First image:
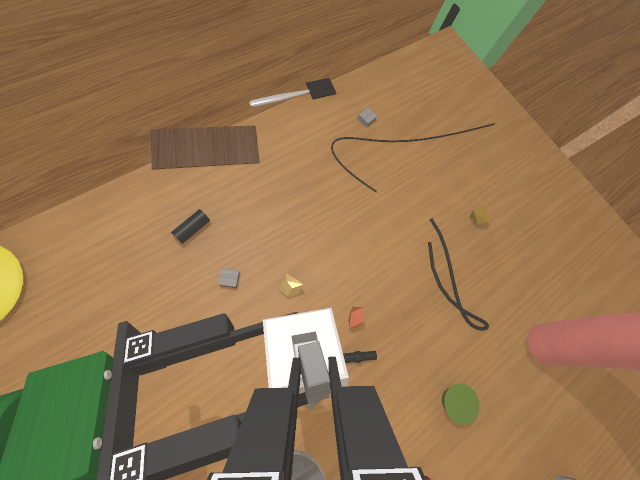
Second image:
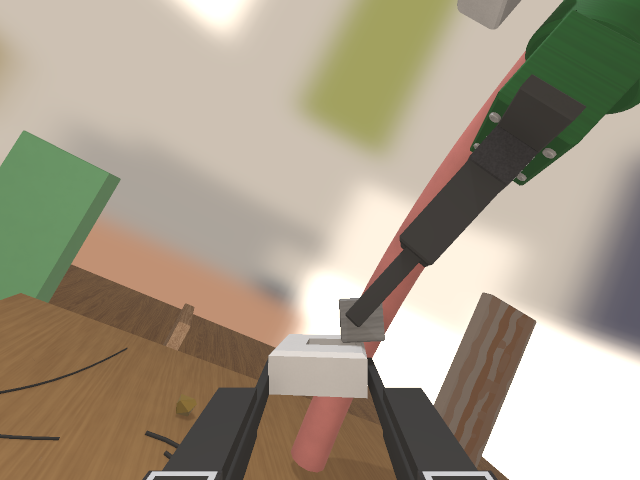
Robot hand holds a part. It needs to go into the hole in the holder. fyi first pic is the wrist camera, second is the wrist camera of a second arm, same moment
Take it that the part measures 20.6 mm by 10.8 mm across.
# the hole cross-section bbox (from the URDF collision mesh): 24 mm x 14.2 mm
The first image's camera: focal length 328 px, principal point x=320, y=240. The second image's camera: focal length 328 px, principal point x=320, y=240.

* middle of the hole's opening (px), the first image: x=307, y=353
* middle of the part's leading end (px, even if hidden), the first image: x=313, y=380
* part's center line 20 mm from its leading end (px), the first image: x=313, y=363
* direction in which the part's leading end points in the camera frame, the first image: [-0.02, 0.72, 0.70]
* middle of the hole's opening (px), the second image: x=331, y=341
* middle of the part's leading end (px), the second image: x=362, y=340
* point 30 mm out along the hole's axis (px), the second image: x=331, y=280
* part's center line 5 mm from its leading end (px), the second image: x=361, y=330
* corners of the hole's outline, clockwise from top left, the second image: x=309, y=338, x=355, y=339, x=356, y=345, x=305, y=344
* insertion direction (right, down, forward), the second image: [-0.01, 1.00, -0.09]
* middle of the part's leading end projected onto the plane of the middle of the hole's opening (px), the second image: x=362, y=342
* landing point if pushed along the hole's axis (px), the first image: x=313, y=381
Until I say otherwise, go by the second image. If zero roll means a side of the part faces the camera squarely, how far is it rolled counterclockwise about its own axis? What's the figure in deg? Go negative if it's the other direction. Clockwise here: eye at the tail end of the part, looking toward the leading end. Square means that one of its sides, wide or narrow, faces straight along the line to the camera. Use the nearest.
6
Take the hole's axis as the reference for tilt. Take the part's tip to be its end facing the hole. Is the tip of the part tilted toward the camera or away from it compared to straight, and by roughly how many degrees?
Toward the camera, 2°
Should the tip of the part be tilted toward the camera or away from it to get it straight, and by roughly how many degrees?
Away from the camera, 2°
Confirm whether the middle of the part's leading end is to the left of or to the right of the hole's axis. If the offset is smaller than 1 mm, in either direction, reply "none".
right
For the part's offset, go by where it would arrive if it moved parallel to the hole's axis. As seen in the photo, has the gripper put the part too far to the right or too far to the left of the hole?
It has put it too far to the right.
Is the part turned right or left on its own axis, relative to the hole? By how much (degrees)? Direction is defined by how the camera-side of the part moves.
right, 4°
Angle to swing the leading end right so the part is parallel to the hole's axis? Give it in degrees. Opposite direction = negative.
-4
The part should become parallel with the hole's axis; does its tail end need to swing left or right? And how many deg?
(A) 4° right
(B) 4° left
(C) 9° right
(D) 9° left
A
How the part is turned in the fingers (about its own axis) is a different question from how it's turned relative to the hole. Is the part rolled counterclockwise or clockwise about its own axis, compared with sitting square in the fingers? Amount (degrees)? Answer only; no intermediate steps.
counterclockwise, 14°
